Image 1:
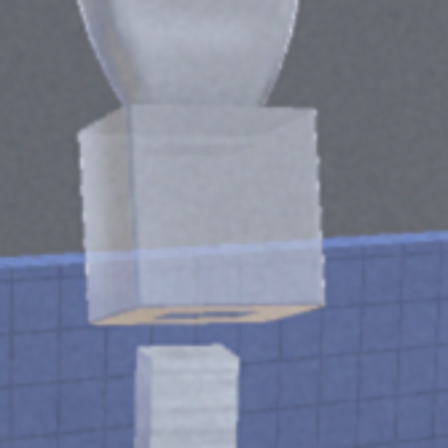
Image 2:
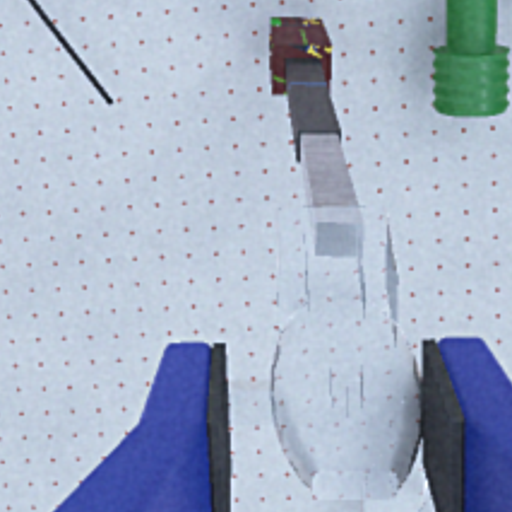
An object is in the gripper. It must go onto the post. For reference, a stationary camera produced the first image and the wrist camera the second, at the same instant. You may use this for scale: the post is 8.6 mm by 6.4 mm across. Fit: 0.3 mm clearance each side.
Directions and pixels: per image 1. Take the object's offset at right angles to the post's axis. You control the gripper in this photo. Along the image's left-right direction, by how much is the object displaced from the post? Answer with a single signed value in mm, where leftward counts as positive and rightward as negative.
-1.7 mm

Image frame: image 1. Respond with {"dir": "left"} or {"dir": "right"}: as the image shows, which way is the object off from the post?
{"dir": "right"}

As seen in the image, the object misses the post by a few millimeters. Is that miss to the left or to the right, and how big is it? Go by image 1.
To the right, 1.7 mm

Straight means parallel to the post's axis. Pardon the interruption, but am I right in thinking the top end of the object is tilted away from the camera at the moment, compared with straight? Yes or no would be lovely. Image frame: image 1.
Yes

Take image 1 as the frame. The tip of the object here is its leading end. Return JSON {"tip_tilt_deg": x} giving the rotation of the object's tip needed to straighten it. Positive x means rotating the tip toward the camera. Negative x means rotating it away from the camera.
{"tip_tilt_deg": -15.1}

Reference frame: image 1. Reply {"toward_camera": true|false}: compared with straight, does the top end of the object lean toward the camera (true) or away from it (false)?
{"toward_camera": false}

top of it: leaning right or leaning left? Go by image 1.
left
